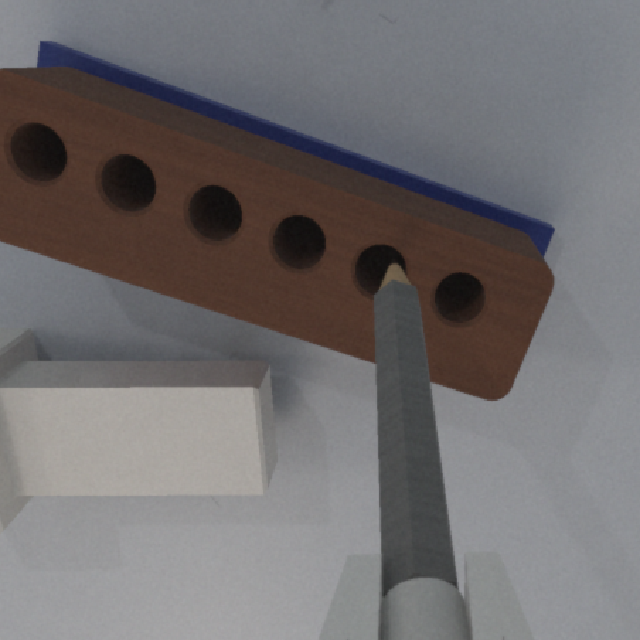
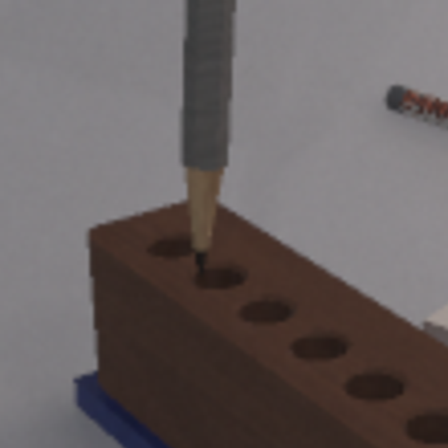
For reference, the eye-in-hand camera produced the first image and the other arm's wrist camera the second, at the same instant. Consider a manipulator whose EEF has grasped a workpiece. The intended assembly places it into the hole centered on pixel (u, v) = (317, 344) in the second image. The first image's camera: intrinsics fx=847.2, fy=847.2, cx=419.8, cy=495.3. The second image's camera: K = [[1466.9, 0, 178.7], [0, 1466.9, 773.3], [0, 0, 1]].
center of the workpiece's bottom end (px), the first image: x=393, y=261
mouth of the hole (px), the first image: x=214, y=214
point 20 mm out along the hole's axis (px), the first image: x=194, y=229
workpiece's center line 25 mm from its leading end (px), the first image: x=397, y=304
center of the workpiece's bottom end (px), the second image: x=200, y=275
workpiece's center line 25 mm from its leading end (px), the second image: x=204, y=160
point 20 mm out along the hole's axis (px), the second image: x=321, y=253
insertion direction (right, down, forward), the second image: [0.03, 0.72, 0.69]
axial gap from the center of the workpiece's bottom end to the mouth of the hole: 0 mm
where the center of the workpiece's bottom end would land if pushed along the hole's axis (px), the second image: x=200, y=276
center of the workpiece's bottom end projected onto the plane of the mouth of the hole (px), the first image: x=393, y=260

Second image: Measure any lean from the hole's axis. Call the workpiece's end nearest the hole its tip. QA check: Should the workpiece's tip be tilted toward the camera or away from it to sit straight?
The tip should be tilted 9° away from the camera.

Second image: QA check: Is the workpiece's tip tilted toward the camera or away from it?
The tip is tilted 9° toward the camera.

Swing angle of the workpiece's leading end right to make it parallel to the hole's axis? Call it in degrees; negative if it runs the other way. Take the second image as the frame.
3

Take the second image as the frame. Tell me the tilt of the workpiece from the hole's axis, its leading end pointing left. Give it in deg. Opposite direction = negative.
3

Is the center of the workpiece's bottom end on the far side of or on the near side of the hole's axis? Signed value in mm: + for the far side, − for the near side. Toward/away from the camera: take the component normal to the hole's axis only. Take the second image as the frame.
33

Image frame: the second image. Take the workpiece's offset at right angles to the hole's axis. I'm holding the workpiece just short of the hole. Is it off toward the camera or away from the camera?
It's off away from the camera.

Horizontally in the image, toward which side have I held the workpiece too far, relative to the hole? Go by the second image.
The left.

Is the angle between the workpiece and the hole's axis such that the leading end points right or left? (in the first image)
left

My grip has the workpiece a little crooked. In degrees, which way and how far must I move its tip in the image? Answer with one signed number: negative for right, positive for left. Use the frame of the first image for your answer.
-3°
